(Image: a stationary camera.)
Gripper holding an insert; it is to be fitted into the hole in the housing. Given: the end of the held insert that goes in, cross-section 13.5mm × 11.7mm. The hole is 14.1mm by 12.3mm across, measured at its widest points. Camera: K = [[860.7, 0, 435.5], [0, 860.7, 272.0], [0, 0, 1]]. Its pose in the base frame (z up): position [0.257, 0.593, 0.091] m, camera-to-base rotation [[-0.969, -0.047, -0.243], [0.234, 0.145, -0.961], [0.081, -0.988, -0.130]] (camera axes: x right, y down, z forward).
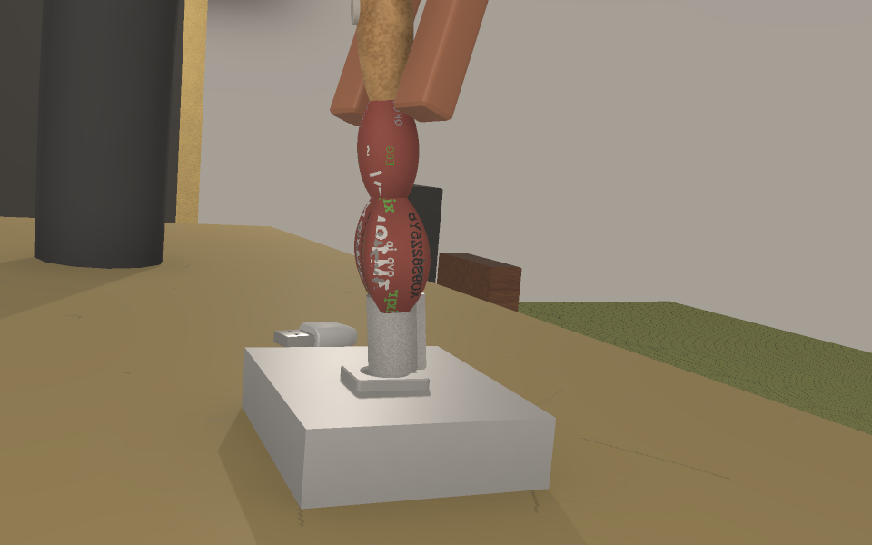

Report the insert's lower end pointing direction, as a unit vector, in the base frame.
[-0.10, 0.02, -1.00]
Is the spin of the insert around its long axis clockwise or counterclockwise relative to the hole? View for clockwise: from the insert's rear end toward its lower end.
Clockwise
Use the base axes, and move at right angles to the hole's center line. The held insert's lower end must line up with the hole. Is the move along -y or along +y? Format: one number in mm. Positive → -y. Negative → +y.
29.7
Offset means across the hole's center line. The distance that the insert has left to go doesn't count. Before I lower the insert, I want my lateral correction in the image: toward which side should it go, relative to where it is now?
The left.
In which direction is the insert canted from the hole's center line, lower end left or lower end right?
Right
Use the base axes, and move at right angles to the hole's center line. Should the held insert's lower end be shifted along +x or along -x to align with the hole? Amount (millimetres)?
-x, 4.0 mm
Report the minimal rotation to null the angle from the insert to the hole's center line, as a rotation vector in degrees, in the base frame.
[-1, -5, 0]
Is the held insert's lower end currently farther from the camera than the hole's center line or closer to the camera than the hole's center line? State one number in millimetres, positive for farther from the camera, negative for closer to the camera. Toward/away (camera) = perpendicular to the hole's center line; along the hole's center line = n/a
-29.9
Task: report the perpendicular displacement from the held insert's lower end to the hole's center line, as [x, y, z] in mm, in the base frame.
[-4.0, -29.7, 0.0]
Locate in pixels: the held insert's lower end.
(393, 369)
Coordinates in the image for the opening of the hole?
(384, 371)
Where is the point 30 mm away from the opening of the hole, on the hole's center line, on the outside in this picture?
(393, 261)
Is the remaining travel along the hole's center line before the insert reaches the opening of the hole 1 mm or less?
No
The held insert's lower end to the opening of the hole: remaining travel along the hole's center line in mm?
8.1 mm
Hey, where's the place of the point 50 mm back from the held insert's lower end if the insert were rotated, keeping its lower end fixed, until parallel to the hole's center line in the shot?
(409, 156)
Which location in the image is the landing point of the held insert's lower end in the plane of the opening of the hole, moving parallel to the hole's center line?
(390, 403)
